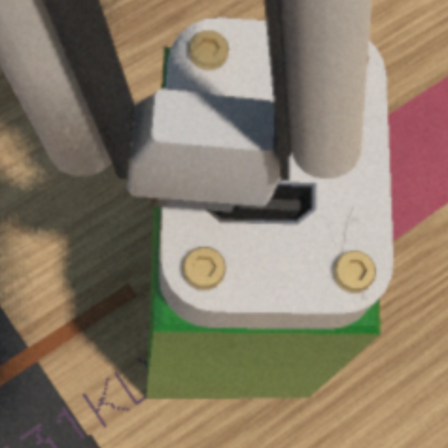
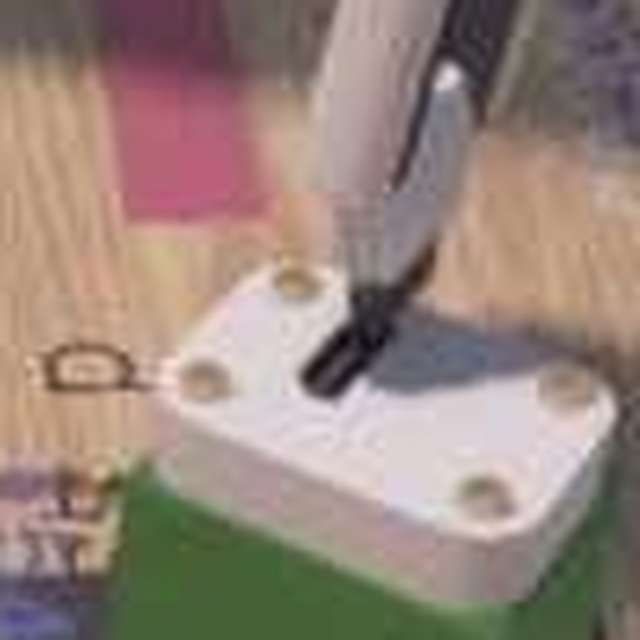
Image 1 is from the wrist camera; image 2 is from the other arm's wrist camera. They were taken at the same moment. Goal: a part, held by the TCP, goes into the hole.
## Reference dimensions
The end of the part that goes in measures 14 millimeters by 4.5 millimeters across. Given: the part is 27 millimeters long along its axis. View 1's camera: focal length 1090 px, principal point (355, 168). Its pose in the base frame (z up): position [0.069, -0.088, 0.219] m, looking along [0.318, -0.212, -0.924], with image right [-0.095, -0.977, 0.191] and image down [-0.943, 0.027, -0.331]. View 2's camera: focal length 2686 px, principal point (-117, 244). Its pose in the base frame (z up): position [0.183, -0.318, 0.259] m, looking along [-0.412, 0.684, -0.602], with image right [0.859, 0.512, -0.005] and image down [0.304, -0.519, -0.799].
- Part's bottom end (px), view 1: (194, 193)
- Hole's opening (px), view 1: (259, 202)
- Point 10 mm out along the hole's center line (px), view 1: (267, 178)
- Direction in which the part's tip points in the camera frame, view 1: [-0.22, 0.32, 0.92]
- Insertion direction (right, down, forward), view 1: [-0.19, 0.33, 0.92]
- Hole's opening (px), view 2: (343, 356)
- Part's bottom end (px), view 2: (385, 301)
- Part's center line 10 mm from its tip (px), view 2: (393, 226)
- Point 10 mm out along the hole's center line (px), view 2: (353, 280)
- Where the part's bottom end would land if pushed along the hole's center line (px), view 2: (383, 315)
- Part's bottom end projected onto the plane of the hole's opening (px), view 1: (193, 197)
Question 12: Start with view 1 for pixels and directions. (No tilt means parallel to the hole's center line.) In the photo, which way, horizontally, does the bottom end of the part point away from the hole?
Left
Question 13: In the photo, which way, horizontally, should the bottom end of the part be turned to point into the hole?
Right
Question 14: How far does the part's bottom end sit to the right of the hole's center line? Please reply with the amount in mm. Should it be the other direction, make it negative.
-8
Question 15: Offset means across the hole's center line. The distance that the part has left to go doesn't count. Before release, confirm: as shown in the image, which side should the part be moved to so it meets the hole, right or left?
Right
